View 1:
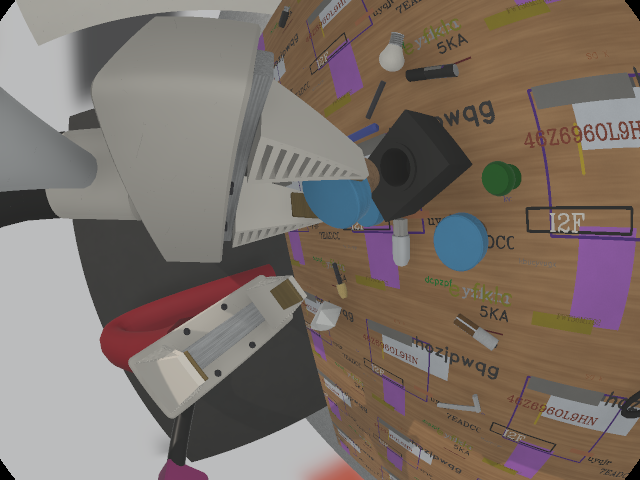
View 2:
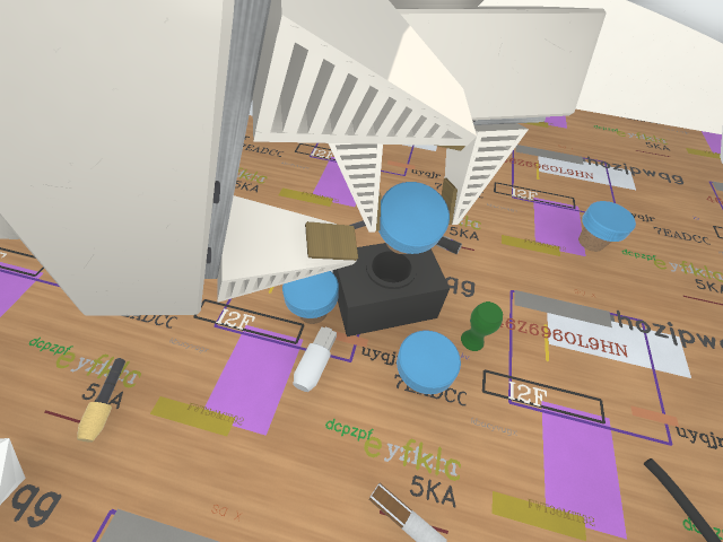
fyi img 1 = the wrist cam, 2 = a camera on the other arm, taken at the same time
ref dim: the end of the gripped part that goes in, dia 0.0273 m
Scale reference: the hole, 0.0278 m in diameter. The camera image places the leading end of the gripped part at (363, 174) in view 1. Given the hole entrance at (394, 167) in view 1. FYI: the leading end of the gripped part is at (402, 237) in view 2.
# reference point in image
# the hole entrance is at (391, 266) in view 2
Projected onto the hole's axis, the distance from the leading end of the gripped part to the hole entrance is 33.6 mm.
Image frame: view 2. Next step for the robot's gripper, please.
Swing the gripped part's tail end 7° to the left and 18° away from the viewer, pivoting on its leading end. Shift the gripped part 0.30 cm to the left and 0.33 cm away from the viewer. Then guide it straight in.
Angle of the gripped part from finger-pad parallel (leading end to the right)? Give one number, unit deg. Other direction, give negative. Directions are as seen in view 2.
0
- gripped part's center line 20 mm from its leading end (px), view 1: (343, 186)
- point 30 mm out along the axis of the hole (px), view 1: (363, 169)
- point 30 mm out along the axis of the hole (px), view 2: (397, 236)
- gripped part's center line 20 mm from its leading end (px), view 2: (409, 223)
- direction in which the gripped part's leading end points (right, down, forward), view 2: [-0.10, 0.30, 0.95]
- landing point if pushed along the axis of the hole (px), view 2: (395, 270)
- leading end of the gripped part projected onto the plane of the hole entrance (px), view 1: (398, 171)
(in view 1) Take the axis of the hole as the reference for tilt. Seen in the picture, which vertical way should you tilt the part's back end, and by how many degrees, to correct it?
Up, 17°
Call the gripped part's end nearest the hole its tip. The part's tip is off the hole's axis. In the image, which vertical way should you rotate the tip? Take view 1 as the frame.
Down
